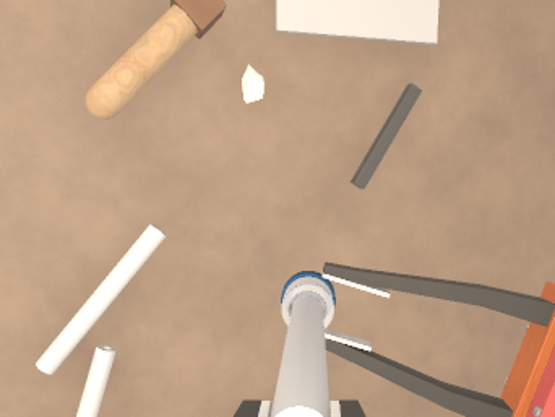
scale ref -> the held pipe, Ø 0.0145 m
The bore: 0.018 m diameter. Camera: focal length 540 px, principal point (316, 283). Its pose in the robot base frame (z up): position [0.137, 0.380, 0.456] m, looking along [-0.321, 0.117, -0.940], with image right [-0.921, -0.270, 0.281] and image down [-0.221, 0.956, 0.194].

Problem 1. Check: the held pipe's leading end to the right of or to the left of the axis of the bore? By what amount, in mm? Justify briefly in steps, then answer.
Leading end at (307, 310), bore at (307, 309)
Gap along the axis ≈ 10.2 mm
Pushed straight in, it lands at (307, 305)
Its miss has a component of 0.1 px left
Scale that way ≈ 2.07 px/mm
Offset = 0.1 / 2.07 = 0.0 mm
Final answer: 0.0 mm
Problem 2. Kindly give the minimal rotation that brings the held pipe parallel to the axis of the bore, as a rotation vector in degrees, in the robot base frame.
[-1, 0, 0]
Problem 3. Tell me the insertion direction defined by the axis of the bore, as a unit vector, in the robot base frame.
[-0.27, -0.06, -0.96]
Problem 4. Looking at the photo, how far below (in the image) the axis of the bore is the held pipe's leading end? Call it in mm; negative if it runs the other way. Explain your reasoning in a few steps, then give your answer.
Leading end at (307, 310), bore at (307, 309)
Gap along the axis ≈ 10.2 mm
Pushed straight in, it lands at (307, 305)
Its miss has a component of 3.9 px toward the top of the picture
Scale that way ≈ 2.02 px/mm
Offset = 3.9 / 2.02 = 1.9 mm
Final answer: -1.9
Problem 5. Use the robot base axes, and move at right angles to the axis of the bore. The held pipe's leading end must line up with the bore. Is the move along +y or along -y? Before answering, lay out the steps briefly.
Move right ≈ 0.0 mm, along [-0.92, -0.27, 0.28]
Move toward the bottom of the picture ≈ 1.9 mm, along [-0.28, 0.96, 0.02]
y: 0.0 × -0.27 + 1.9 × 0.96 = 1.8 mm
Final answer: +y
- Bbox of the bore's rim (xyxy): [289, 291, 326, 327]
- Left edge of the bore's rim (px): (289, 309)
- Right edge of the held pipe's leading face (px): (322, 310)
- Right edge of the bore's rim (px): (326, 309)
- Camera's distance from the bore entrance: 26.2 cm
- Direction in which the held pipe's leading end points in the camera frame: [0.00, -0.17, 0.99]
